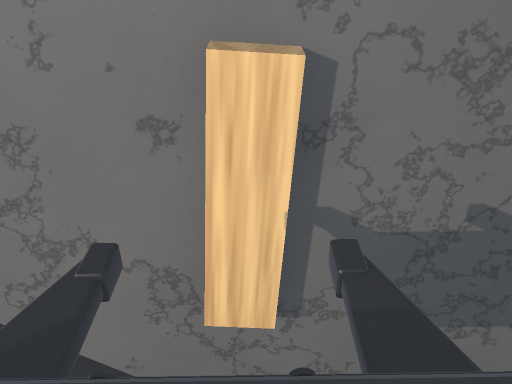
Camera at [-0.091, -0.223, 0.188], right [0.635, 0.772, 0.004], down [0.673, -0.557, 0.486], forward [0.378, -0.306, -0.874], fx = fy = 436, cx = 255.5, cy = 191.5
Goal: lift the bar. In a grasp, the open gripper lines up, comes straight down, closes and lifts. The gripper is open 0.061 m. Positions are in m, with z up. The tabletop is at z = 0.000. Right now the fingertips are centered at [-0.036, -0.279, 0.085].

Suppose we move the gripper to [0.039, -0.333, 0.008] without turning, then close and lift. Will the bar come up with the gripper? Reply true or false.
true
